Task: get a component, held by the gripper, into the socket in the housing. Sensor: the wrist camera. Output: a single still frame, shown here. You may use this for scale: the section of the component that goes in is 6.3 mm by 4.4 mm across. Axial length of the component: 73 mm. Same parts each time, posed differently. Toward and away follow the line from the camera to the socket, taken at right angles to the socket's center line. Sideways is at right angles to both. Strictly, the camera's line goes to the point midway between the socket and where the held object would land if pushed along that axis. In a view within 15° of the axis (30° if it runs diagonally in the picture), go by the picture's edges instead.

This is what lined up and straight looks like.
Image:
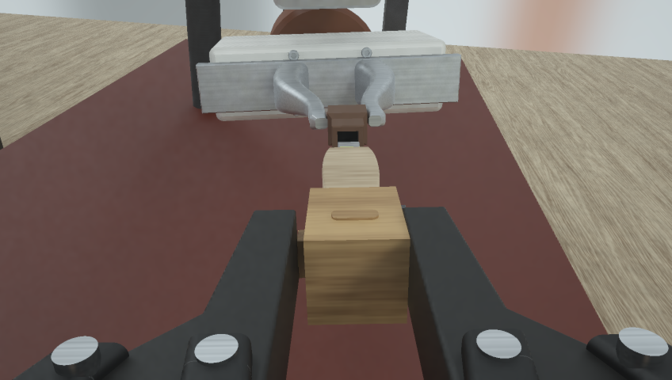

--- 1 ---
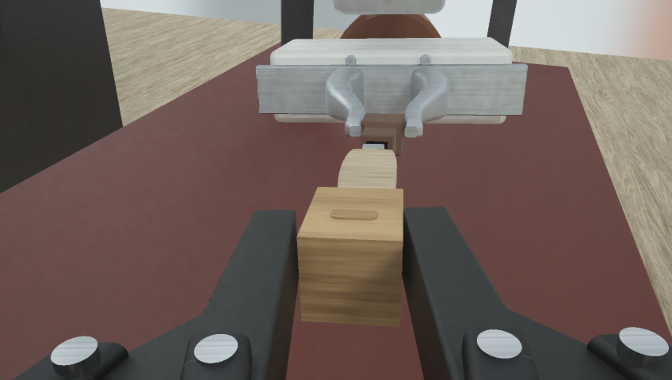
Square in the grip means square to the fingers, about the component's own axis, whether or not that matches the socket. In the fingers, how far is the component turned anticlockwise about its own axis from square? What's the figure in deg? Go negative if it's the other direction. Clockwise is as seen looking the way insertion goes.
-0.1
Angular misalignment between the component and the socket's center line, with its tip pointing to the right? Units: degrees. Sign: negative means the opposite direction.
-4.4
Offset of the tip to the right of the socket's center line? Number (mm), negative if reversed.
-0.6
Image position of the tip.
[373, 150]

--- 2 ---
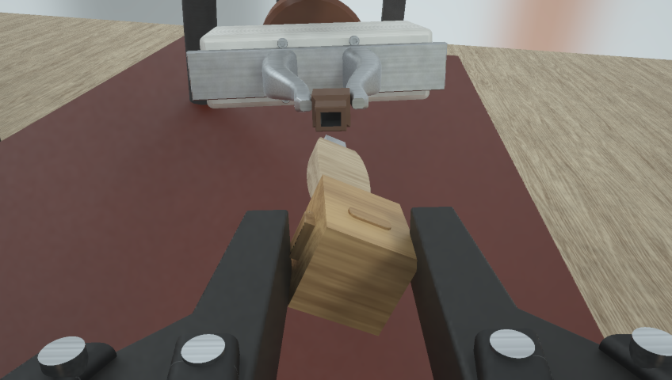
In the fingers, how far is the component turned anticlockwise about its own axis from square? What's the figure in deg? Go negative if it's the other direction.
-25.3
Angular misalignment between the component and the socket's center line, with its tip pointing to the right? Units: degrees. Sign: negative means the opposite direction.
-3.5
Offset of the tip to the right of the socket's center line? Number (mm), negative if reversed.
0.9
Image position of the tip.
[332, 144]

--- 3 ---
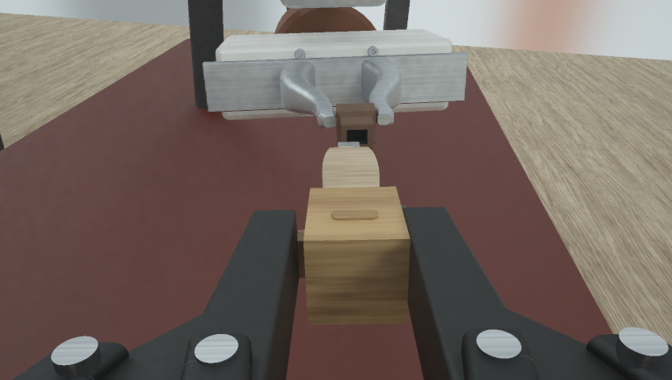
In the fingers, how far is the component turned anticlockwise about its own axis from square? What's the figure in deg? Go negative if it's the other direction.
0.0
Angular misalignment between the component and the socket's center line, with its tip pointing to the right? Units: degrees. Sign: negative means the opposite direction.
0.0
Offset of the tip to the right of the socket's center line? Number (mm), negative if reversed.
-3.0
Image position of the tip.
[348, 148]

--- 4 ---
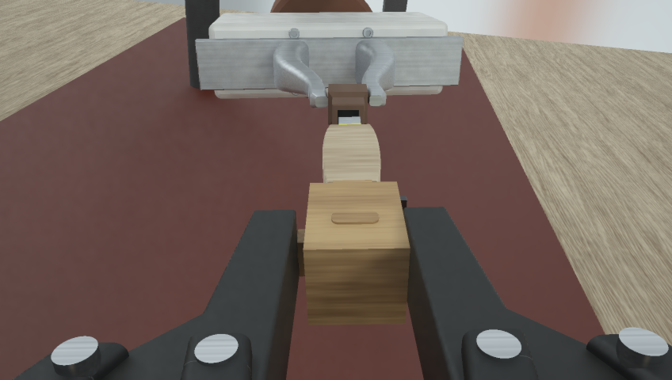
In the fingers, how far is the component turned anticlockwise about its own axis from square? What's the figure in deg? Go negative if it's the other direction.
0.0
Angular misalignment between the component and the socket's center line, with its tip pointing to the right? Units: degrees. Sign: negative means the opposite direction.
0.5
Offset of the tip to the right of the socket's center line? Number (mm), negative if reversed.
0.2
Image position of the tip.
[349, 123]

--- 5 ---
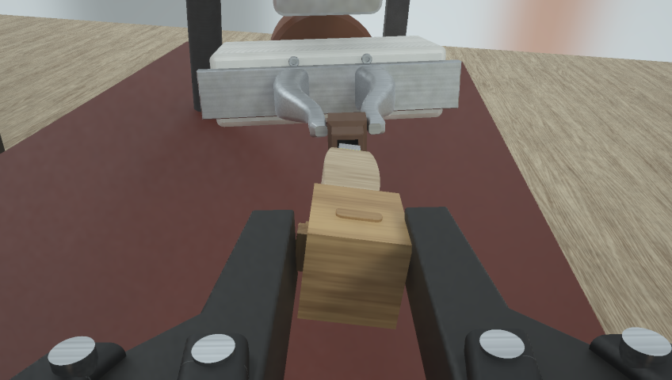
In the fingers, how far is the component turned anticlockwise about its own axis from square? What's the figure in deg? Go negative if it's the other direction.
-8.5
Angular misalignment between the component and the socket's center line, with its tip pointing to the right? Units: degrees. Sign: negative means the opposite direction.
0.4
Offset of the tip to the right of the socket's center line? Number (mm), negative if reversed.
0.2
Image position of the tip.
[348, 151]

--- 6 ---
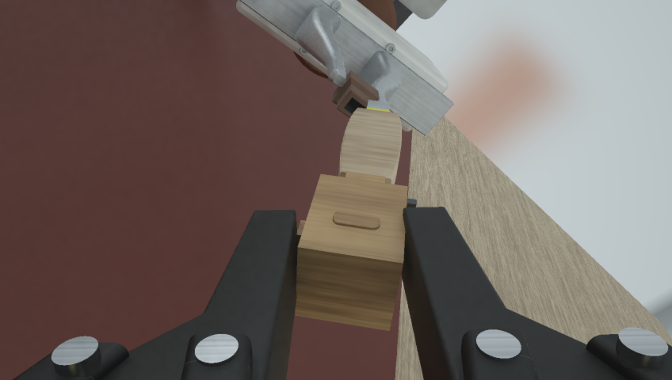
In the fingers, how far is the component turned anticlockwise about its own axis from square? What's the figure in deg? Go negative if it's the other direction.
-5.5
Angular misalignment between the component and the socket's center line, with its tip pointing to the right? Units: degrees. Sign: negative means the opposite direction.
7.2
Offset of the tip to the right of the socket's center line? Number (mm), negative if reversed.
7.3
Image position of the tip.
[378, 107]

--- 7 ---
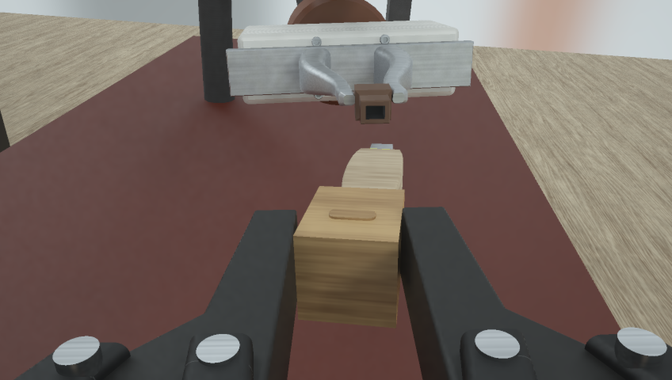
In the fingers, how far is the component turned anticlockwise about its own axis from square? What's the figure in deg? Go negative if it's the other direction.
0.0
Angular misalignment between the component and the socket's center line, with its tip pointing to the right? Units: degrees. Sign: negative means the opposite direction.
9.0
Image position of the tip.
[382, 150]
